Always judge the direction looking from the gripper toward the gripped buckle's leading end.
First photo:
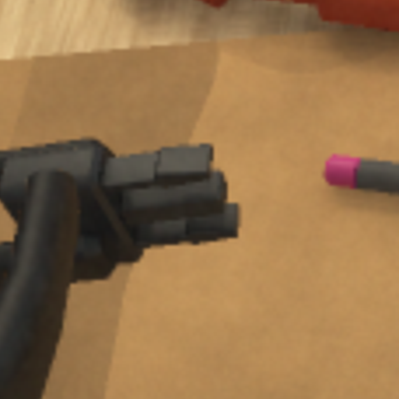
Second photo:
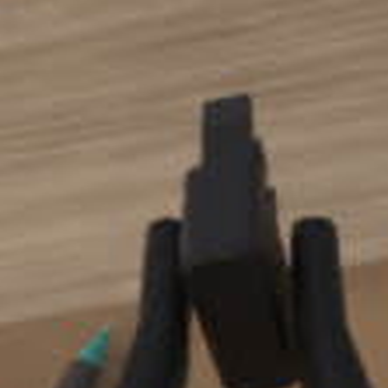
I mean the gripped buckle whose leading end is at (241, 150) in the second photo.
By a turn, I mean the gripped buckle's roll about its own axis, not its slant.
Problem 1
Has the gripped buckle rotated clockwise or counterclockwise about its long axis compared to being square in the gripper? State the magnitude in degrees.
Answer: Counterclockwise, 13°
